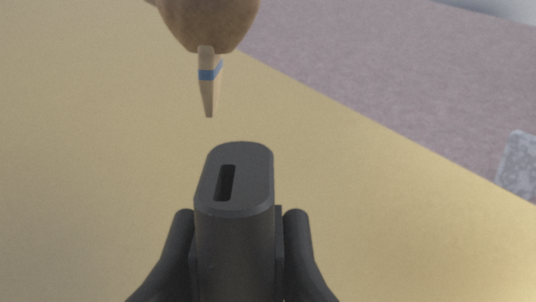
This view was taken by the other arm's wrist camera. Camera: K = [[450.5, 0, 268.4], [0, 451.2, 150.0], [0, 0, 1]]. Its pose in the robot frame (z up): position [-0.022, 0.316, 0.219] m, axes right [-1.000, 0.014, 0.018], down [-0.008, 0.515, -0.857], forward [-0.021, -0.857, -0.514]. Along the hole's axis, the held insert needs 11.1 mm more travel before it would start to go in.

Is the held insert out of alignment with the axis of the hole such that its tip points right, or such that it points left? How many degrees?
Left, 2.5°
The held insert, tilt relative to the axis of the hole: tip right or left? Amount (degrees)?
Left, 2.5°
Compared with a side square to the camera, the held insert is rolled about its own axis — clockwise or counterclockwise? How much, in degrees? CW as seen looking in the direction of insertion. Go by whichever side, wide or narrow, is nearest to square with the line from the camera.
Clockwise, 7.8°
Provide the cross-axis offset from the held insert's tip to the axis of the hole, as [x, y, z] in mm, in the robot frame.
[-3.1, 9.2, 1.4]
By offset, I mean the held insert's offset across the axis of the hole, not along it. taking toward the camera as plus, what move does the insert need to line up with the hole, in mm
+9.5 mm
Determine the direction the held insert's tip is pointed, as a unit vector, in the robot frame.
[0.03, 0.18, -0.98]
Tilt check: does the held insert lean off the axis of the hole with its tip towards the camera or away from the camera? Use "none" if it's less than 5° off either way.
none
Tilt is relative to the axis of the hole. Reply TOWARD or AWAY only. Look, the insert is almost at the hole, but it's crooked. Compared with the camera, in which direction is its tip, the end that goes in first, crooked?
TOWARD
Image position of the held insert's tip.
(211, 112)
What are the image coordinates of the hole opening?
(225, 181)
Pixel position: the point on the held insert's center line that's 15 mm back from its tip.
(211, 37)
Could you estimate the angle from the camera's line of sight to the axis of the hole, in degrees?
63.8°
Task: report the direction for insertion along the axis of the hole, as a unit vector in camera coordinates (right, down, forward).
[0.00, 0.92, 0.38]
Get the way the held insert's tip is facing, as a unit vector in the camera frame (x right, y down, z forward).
[-0.04, 0.94, 0.35]
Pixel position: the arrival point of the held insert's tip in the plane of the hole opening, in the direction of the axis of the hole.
(213, 162)
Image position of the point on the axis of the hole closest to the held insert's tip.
(222, 127)
